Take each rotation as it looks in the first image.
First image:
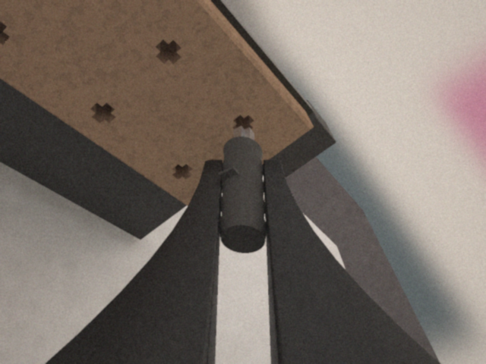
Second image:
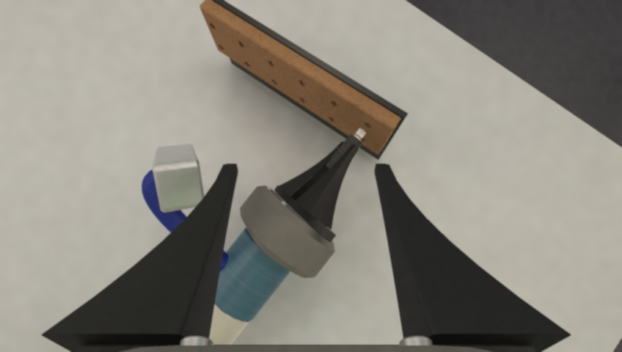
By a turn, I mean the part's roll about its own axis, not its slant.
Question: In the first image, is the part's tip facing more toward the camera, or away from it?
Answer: away

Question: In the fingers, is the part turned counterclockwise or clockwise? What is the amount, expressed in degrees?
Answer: counterclockwise, 32 degrees
